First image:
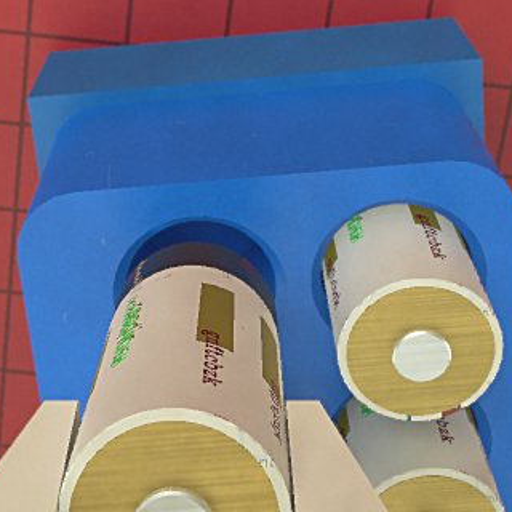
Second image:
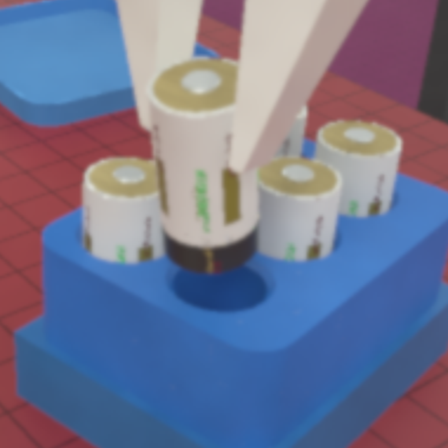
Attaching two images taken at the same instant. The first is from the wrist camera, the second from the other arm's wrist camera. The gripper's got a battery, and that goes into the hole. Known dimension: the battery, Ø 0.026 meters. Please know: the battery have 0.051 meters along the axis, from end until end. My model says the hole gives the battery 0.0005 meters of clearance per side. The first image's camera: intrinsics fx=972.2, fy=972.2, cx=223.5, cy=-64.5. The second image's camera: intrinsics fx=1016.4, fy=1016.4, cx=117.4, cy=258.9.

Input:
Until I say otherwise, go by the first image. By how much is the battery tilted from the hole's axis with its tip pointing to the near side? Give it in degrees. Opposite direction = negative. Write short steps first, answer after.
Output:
If it were straight, the battery would be seen about 36° from end-on
It's seen about 25° from end-on
Its rear end leans 36 - 25 = 11° to the near side, so its tip points to the far side
So: -11

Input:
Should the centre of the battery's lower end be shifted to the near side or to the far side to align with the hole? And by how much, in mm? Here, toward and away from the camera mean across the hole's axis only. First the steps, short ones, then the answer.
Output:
The first image: tip at (196, 320), hole at (200, 294)
The second image: tip at (211, 242), hole at (220, 279)
Let g be the gap along the axis, d the offset away from the first image's camera, and s the offset to the right in the first image
s ≈ -0.6 mm
In the first image it looks 3.8 mm out along the axis: 0.57 g + 0.82 d = 3.8
In the second image it looks 9.8 mm out along the axis: 0.83 g + 0.42 d + 0.37 s = 9.8
Solving: g = 15.0 mm, d = -5.8 mm
So: far side, 5.8 mm

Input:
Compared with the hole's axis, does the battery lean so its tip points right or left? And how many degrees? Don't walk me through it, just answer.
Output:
right, 2 deg

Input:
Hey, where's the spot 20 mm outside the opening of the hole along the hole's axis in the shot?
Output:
(197, 371)

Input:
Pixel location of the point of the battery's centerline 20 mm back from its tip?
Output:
(189, 384)

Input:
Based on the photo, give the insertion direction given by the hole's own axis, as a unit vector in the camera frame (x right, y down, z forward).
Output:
[0.00, -0.25, 0.97]

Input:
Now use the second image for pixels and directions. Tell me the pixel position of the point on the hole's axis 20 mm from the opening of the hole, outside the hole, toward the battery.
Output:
(225, 219)

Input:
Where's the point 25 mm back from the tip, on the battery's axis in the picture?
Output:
(206, 168)

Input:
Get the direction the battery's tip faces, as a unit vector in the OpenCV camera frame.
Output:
[0.11, 0.74, 0.66]

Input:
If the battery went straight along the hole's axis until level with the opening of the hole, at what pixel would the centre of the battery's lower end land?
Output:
(207, 287)

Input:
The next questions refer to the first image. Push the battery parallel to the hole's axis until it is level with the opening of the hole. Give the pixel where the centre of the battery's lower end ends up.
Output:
(198, 266)
